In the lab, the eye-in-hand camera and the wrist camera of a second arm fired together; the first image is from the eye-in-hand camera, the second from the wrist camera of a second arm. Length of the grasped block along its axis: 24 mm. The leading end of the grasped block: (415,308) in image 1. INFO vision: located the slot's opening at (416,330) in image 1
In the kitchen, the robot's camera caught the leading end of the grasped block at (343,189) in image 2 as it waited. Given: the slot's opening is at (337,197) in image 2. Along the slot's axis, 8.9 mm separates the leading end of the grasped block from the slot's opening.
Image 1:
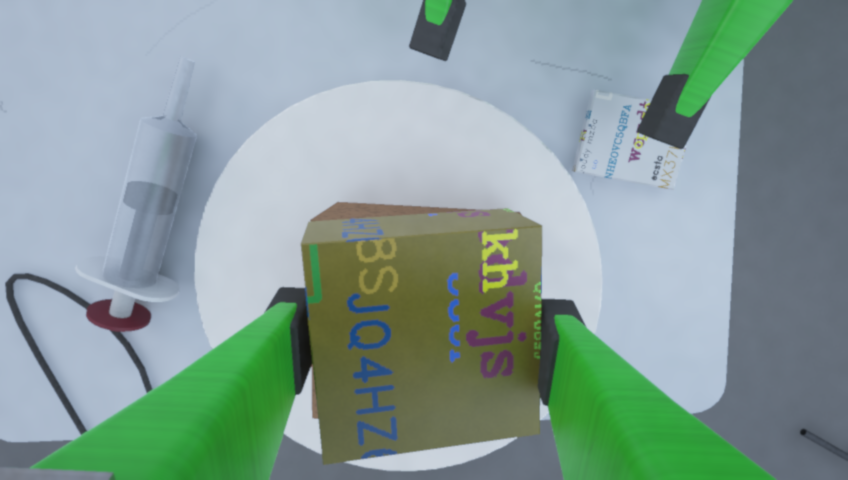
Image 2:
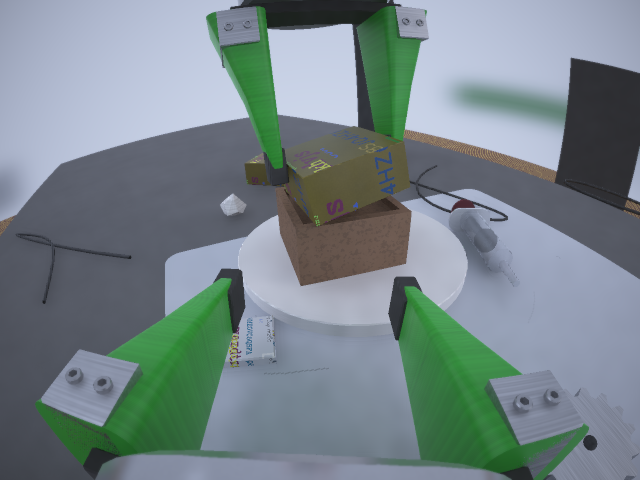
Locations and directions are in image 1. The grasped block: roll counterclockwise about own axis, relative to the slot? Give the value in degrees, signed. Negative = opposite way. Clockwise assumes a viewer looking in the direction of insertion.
5
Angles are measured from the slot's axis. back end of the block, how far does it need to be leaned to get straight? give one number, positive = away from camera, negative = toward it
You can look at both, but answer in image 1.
+3°
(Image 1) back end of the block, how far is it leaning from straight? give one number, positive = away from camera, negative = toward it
-3°
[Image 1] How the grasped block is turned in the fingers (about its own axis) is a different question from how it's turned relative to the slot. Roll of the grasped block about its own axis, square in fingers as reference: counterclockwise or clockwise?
Counterclockwise
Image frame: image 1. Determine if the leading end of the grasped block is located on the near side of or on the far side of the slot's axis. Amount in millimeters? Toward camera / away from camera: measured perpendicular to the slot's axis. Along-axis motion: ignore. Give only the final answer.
Near side, 10.0 mm
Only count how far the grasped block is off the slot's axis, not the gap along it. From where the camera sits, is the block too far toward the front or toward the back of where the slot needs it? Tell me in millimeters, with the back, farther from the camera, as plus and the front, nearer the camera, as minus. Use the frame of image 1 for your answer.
-10.0 mm
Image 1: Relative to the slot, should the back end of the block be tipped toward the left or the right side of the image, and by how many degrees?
Toward the left side, 12 degrees
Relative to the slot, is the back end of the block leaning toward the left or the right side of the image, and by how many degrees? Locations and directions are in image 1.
Toward the right side, 12 degrees
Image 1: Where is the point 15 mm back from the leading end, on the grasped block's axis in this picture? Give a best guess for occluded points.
(424,331)
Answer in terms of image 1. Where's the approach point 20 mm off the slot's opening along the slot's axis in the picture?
(410,363)
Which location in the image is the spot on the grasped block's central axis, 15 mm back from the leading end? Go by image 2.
(337,163)
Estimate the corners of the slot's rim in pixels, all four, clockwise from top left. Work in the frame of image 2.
(283,189), (361,179), (400,209), (303,224)
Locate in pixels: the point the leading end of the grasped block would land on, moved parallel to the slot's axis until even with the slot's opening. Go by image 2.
(343,204)
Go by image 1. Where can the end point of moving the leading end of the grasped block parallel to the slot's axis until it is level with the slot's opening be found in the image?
(417,297)
